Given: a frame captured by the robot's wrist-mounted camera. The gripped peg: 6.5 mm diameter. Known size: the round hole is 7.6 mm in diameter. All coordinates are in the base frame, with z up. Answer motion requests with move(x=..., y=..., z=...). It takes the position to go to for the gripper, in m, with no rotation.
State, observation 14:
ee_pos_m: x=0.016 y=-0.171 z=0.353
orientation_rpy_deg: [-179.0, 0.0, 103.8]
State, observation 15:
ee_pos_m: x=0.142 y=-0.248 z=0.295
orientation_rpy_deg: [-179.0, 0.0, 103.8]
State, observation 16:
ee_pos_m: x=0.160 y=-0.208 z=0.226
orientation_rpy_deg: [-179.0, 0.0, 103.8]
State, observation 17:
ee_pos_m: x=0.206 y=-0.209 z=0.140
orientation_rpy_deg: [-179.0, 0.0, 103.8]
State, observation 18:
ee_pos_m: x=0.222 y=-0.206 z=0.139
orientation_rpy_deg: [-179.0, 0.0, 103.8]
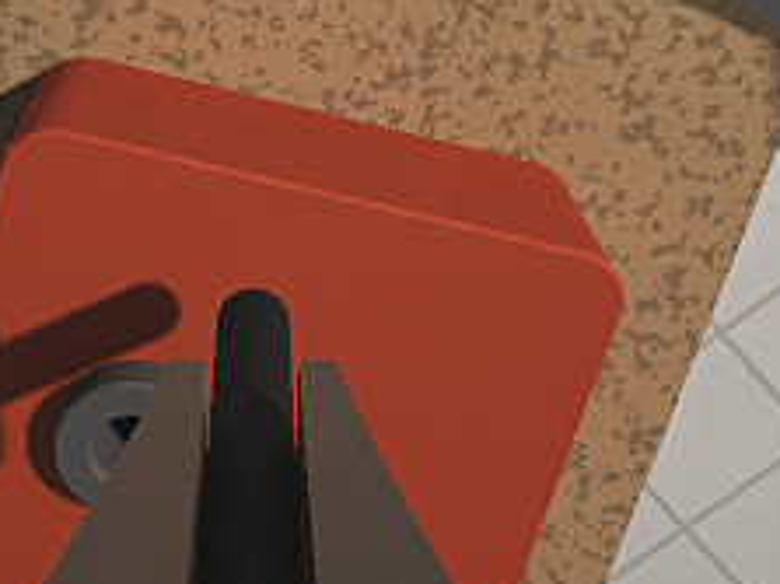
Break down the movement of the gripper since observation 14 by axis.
x=0.206 y=-0.035 z=-0.214

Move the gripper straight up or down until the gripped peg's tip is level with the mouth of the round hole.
move(x=0.222, y=-0.206, z=0.132)
